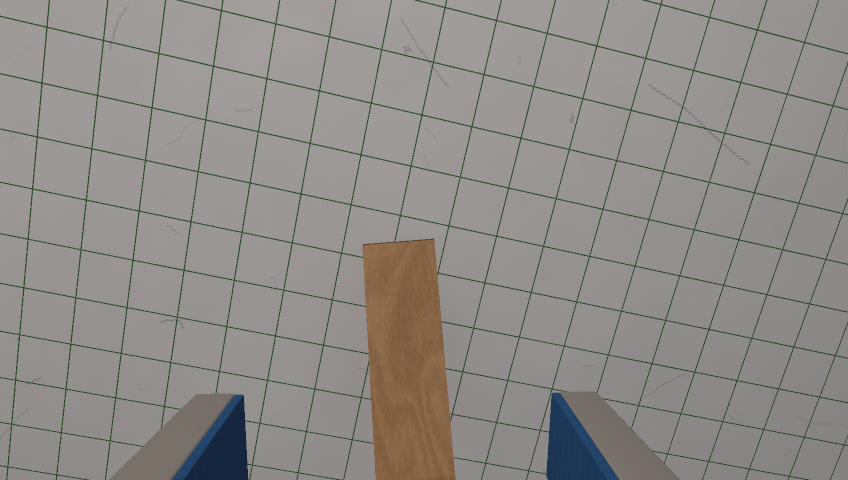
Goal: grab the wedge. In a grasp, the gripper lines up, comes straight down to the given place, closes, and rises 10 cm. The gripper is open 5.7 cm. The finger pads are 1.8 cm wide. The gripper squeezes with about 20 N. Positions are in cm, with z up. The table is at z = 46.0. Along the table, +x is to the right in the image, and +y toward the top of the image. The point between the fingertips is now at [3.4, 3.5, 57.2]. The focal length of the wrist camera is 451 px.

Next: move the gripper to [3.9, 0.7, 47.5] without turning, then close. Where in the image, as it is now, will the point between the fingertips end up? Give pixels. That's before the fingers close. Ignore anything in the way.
[415, 359]

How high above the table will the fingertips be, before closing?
1.5 cm

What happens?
It's held firmly, and lifts cleanly.

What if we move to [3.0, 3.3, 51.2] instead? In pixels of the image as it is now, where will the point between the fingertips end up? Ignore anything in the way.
[390, 330]

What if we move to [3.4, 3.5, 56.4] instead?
[400, 411]

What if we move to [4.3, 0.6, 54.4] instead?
[437, 472]

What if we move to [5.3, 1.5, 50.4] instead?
[457, 371]

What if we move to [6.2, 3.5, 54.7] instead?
[515, 372]

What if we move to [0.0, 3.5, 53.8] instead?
[272, 362]

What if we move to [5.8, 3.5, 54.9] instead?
[501, 377]
